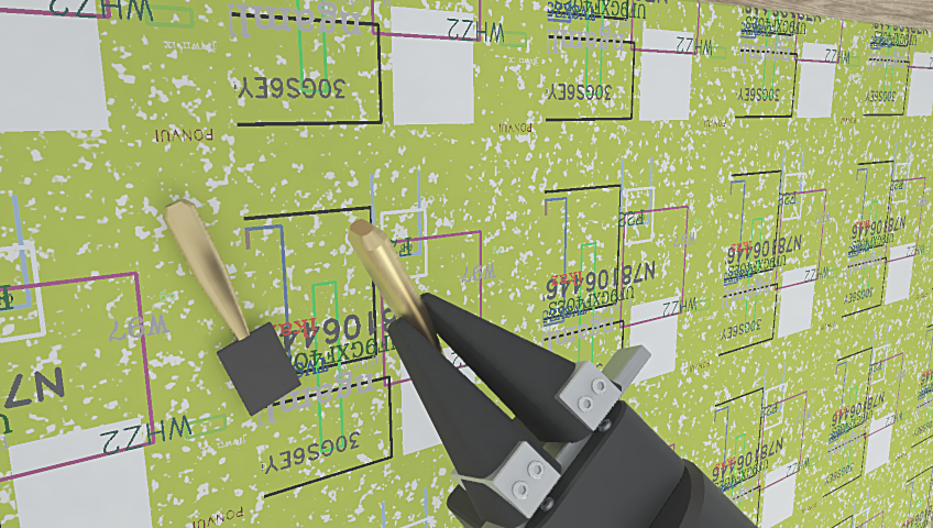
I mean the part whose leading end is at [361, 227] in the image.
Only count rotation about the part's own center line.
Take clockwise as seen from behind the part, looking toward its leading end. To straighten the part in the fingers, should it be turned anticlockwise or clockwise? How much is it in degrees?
5° clockwise
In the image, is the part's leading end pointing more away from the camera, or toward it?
toward
